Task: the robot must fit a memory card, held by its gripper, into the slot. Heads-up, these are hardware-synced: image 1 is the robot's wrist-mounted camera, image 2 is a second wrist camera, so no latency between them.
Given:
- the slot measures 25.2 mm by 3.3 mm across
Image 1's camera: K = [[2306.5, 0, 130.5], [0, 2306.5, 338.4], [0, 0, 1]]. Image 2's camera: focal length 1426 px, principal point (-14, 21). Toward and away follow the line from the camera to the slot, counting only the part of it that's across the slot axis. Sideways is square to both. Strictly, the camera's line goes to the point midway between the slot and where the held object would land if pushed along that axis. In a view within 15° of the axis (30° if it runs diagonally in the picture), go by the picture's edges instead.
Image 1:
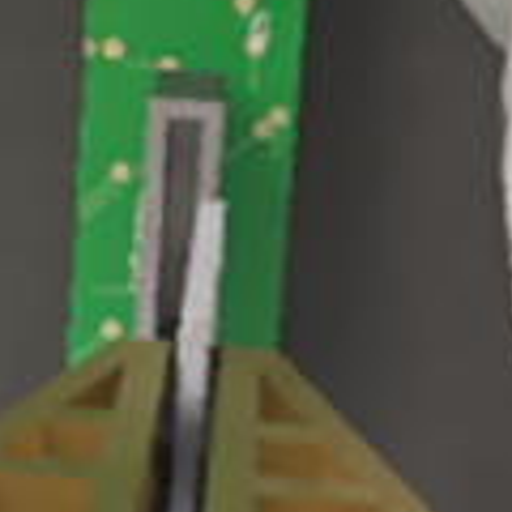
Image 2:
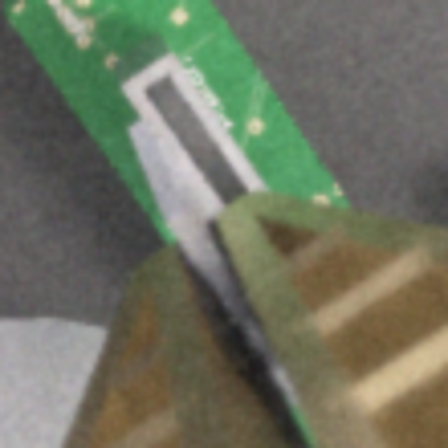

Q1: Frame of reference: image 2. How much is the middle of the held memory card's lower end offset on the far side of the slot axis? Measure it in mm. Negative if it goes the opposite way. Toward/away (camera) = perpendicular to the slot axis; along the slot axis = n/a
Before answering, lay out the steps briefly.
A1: Image 2: leading end at (199, 212), slot at (214, 167)
Image 1: leading end at (203, 325), slot at (176, 242)
Let g be the gap along the axis, d the offset away from image 2's camera, and s the offset to the right in image 2
s ≈ -3.8 mm
In image 2 it looks 3.4 mm out along the axis: 0.31 g + 0.95 d + 0.03 s = 3.4
In image 1 it looks 7.1 mm out along the axis: 0.29 g - 0.96 d - 0.01 s = 7.1
Solving: g = 17.6 mm, d = -2.0 mm
Final answer: -2.0

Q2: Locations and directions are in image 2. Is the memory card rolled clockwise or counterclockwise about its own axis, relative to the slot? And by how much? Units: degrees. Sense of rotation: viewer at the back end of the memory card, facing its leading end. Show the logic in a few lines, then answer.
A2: Across its leading end, its midline runs from (191, 217) to (208, 207)
Matched to the slot, that would run from (191, 217) to (208, 207)
So it's rolled about 0°
Final answer: 0 degrees

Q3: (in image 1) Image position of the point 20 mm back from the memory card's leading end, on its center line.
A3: (193, 402)

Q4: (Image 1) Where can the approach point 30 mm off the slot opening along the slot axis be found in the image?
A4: (158, 341)

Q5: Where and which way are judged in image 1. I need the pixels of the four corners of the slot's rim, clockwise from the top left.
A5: (168, 118), (201, 121), (184, 362), (152, 360)

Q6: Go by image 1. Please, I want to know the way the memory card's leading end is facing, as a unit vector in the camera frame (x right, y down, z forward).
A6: [0.07, -0.33, 0.94]

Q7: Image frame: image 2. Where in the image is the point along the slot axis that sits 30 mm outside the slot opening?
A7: (263, 251)

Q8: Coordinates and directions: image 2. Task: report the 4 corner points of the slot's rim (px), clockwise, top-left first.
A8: (144, 90), (167, 74), (284, 243), (261, 258)

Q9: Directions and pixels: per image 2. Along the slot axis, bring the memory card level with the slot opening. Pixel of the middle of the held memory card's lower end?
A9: (178, 167)

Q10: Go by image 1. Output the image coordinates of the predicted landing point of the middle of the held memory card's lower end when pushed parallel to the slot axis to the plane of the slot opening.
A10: (210, 269)

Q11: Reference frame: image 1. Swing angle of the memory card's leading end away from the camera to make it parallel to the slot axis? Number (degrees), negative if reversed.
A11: 0

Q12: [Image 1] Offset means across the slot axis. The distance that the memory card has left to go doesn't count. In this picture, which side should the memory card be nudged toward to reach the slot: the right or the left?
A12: It should be nudged toward the left.

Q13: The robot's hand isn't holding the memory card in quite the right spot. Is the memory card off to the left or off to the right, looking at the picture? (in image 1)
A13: It's off to the right.
